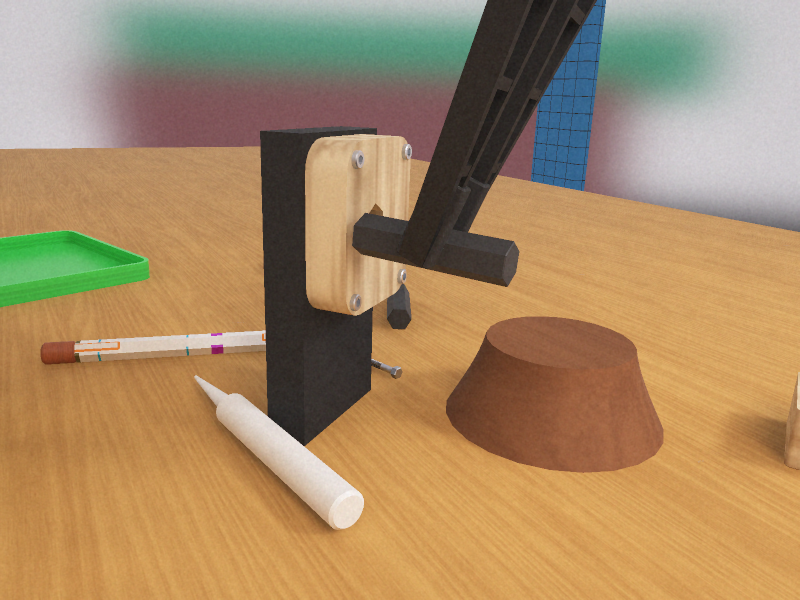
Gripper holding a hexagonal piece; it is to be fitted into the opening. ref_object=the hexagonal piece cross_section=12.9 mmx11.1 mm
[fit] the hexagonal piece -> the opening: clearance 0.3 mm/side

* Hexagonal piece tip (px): (362,233)
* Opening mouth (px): (374,223)
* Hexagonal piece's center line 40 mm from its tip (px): (484,259)
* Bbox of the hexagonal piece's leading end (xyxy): [351, 213, 372, 253]
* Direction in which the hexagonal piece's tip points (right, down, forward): [-0.87, -0.22, 0.45]
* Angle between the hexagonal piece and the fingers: 71°
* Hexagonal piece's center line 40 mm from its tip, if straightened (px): (489,249)
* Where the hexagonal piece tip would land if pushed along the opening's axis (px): (349,231)

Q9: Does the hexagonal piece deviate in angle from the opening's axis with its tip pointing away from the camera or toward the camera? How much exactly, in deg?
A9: Away, 4°

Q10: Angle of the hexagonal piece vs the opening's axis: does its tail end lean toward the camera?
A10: Yes

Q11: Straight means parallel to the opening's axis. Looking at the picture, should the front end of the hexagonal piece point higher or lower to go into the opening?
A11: lower

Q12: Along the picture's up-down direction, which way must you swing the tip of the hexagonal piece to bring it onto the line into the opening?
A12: Downward

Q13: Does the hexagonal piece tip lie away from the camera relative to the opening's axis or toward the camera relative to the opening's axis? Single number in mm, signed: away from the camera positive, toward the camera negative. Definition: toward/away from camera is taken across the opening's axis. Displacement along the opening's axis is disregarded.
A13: -17.2

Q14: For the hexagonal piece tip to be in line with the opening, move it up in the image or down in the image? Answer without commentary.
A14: Up
